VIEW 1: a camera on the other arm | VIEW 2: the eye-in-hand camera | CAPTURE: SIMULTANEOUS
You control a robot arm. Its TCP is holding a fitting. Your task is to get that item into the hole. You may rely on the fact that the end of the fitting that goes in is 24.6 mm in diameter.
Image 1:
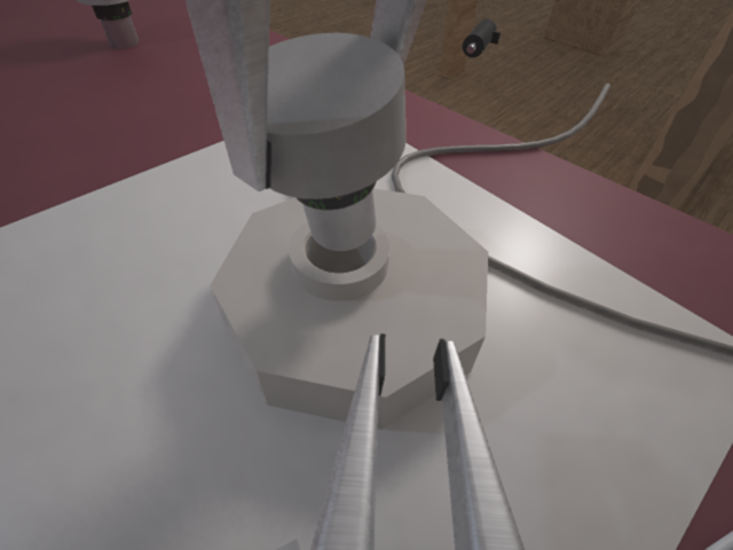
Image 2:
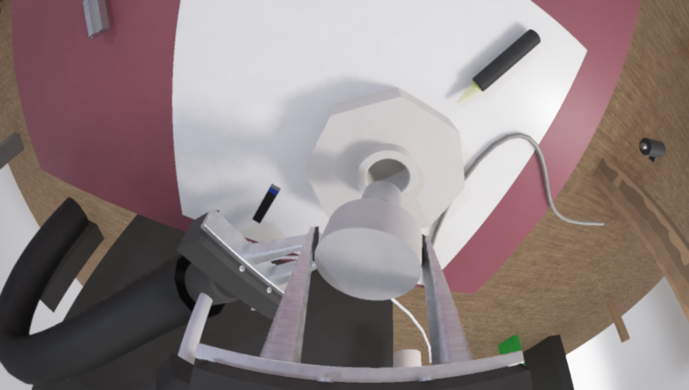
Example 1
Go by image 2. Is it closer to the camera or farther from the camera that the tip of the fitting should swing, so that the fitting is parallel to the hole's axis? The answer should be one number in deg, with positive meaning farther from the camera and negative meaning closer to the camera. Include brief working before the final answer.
Tip at [382, 197]
50 mm back along its center line: [369, 255]
If it were straight, that would be at [384, 261]
The difference has a component of 5.1 px closer to the camera
At about 1.34 px/mm, that's 5.1 / 1.34 = 3.8 mm
Its tail end leans asin(3.8 / 50) = 4° that way, so its tip points farther from the camera
Answer: -4
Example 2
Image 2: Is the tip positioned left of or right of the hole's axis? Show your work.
Tip at [382, 197], hole at [387, 178]
Gap along the axis ≈ 15.0 mm
Pushed straight in, it lands at [382, 183]
Its miss has a component of 5.7 px left
Scale that way ≈ 1.51 px/mm
Offset = 5.7 / 1.51 = 3.8 mm
Answer: Left
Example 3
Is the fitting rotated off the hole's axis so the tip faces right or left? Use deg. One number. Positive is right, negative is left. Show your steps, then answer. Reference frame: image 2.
Tip at [382, 197]
50 mm back along its center line: [369, 255]
If it were straight, that would be at [384, 261]
The difference has a component of 14.8 px left
At about 2.13 px/mm, that's 14.8 / 2.13 = 6.9 mm
Its tail end leans asin(6.9 / 50) = 8° that way, so its tip points right
Answer: 8
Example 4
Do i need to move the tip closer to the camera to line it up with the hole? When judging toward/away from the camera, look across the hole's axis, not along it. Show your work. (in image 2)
Image 2: tip at [382, 197], hole at [387, 178]
Image 1: tip at [343, 226], hole at [339, 245]
Let g be the gap along the axis, d the offset away from image 2's camera, and s the offset to the right in image 2
s ≈ -3.7 mm
In image 2 it looks 11.2 mm out along the axis: 0.55 g + 0.84 d + 0.02 s = 11.2
In image 1 it looks 7.1 mm out along the axis: 0.71 g - 0.31 d + 0.63 s = 7.1
Solving: g = 14.9 mm, d = 3.7 mm
Answer: Yes
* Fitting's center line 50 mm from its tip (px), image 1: [319, 106]
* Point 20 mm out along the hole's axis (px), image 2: [389, 196]
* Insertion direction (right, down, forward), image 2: [0.09, -0.60, 0.80]
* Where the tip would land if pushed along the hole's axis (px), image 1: [344, 254]
